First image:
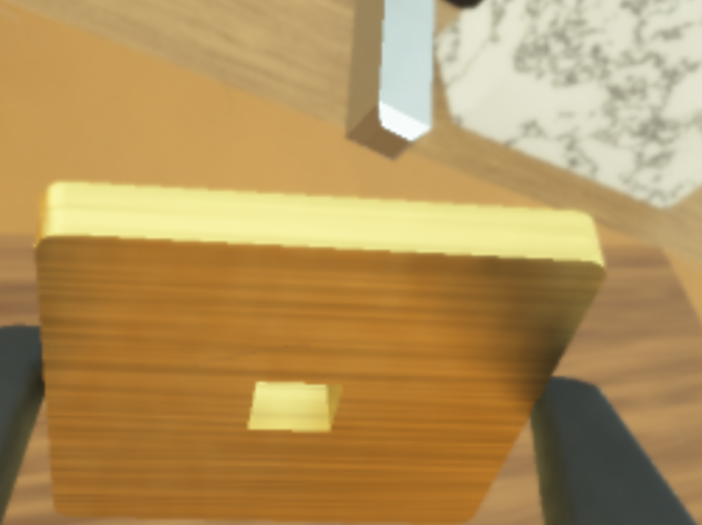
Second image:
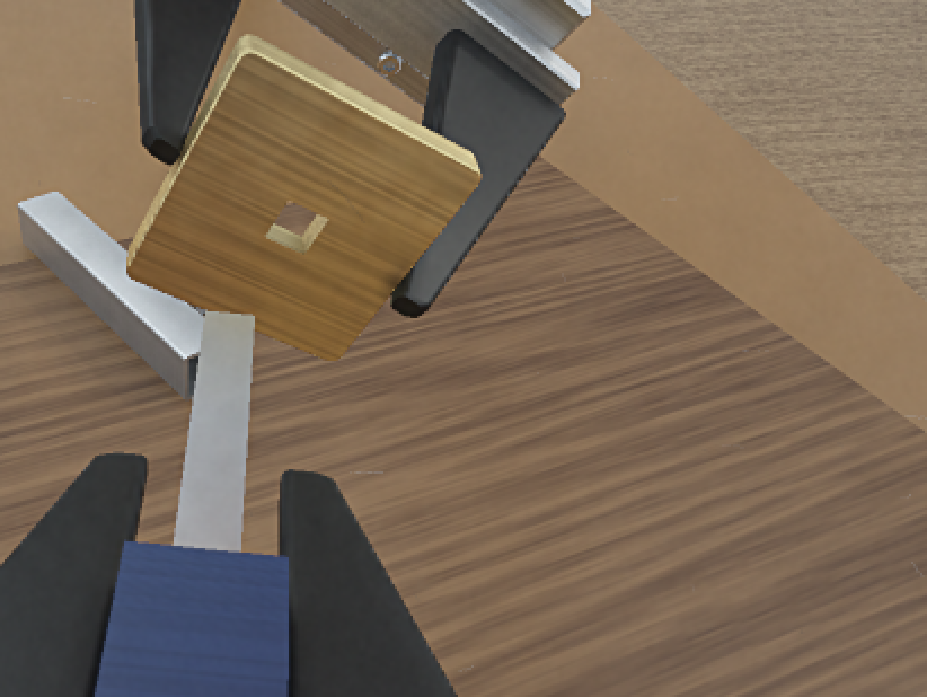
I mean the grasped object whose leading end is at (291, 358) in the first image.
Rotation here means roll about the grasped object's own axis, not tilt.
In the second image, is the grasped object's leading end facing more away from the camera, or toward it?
Toward
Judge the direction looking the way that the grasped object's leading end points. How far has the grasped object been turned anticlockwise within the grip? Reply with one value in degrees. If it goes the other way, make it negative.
-4
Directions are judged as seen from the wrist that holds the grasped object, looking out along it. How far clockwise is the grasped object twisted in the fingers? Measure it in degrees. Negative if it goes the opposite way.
+4
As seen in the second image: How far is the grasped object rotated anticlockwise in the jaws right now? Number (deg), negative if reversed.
+4
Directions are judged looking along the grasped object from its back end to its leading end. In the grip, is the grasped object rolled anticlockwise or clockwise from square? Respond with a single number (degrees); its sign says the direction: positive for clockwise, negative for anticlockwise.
+4
